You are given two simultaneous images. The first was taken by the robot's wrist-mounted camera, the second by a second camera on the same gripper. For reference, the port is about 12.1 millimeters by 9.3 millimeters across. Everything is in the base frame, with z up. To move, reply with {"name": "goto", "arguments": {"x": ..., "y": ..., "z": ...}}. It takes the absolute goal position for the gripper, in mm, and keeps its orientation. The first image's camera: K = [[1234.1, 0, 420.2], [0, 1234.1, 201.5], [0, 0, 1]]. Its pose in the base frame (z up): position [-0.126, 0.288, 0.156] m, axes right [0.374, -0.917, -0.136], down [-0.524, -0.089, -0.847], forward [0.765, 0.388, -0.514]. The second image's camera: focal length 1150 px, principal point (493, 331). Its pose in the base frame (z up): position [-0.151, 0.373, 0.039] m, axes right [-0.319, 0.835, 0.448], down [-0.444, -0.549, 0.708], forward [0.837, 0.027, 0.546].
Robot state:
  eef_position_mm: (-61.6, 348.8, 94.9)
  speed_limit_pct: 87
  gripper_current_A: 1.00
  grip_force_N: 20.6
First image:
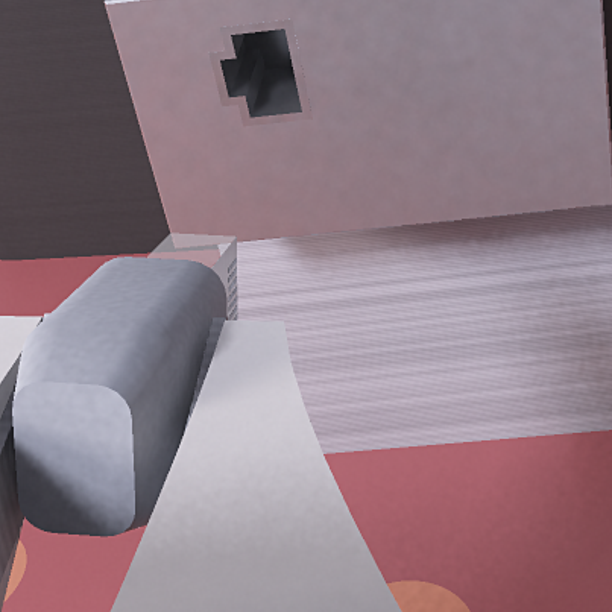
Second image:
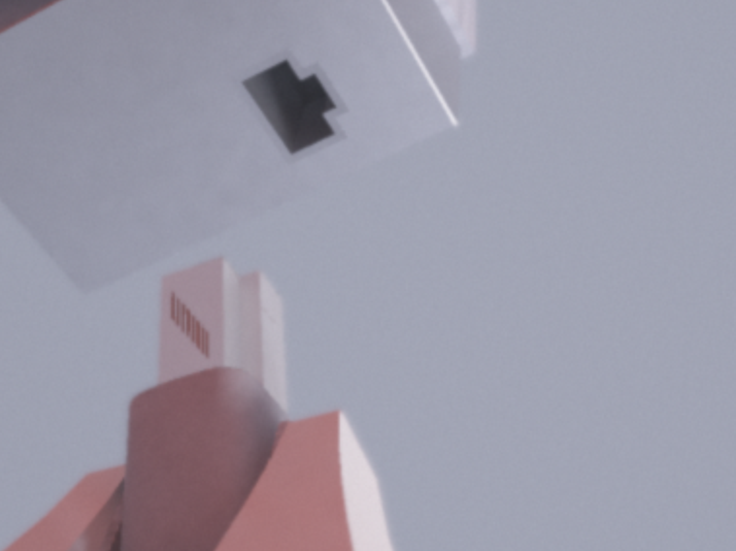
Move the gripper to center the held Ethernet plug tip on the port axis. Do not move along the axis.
{"name": "goto", "arguments": {"x": -61.5, "y": 348.4, "z": 96.7}}
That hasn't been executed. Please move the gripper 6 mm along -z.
{"name": "goto", "arguments": {"x": -61.6, "y": 348.8, "z": 88.9}}
